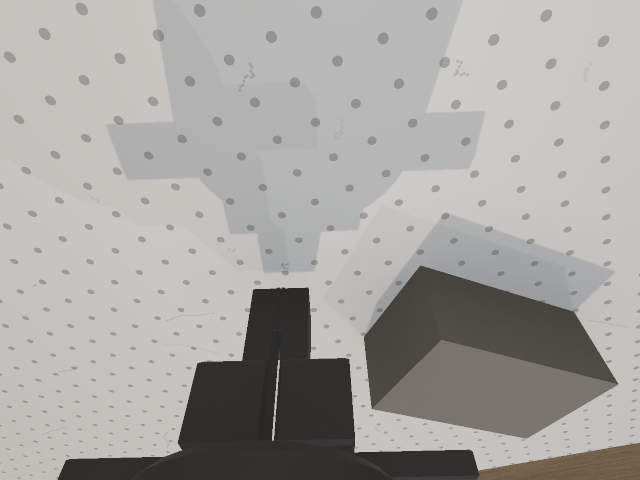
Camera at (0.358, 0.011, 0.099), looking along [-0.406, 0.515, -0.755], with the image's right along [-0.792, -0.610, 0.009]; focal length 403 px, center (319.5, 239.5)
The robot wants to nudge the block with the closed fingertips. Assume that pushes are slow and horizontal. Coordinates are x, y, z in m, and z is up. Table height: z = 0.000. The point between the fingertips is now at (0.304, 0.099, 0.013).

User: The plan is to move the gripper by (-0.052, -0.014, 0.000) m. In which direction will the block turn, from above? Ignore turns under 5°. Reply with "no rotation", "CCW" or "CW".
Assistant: no rotation
